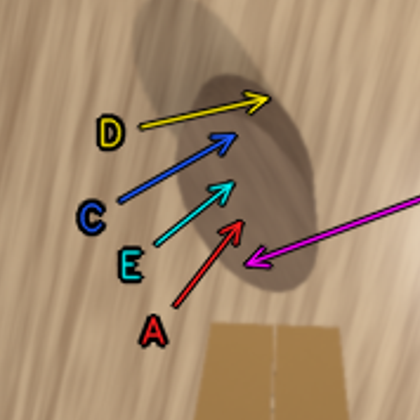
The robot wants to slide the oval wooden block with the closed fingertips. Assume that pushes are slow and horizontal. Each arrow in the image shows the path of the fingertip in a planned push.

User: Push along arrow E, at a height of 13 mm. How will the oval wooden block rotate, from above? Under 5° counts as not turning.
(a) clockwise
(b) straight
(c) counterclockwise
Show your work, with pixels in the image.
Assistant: The push goes from (156, 243) to (230, 184).
In the image, it goes mostly right.
The center of mass is at (251, 176). Projected to the push's height, it's at (252, 166).
The push's line passes through the center of mass.
Pushing right, through the center of mass, slides it with almost no turn.
Answer: b
